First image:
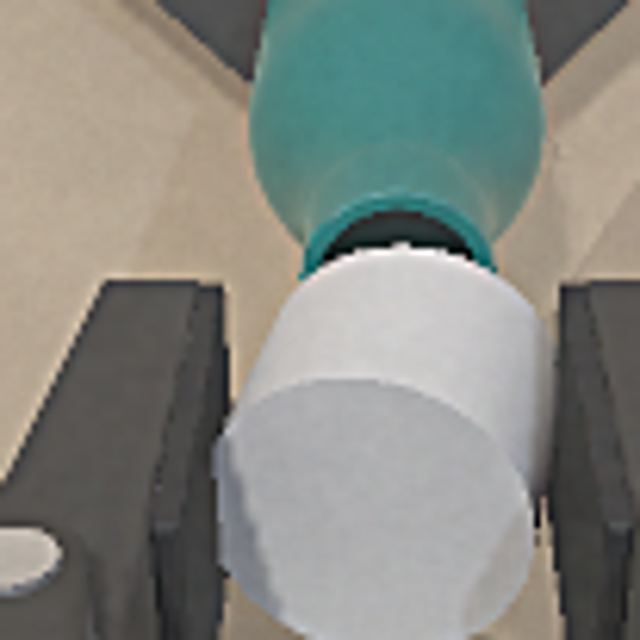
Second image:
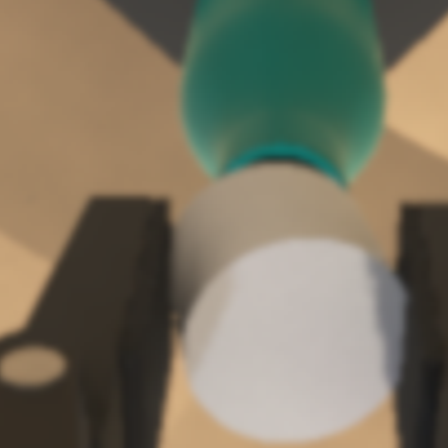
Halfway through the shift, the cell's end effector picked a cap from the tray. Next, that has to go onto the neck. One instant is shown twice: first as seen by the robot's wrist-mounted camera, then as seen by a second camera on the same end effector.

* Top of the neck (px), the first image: (398, 284)
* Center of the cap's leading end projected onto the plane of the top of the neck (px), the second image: (271, 200)
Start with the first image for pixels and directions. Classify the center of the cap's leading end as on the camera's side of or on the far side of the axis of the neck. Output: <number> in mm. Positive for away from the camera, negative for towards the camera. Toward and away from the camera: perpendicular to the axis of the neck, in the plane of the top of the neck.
0.6
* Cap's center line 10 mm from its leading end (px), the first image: (386, 462)
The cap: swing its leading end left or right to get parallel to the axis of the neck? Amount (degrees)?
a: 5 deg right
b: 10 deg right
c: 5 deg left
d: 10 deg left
d
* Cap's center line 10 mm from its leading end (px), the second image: (286, 308)
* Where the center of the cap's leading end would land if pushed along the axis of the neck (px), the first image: (412, 291)
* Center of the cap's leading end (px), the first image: (414, 379)
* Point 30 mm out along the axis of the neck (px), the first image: (399, 514)
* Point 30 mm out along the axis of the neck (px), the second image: (276, 359)
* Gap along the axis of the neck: 13.1 mm
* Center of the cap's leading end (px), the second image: (268, 259)
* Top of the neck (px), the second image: (280, 205)
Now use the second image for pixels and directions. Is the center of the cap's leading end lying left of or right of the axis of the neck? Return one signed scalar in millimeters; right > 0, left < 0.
-1.0
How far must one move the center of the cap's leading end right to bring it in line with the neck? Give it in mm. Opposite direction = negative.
1.0
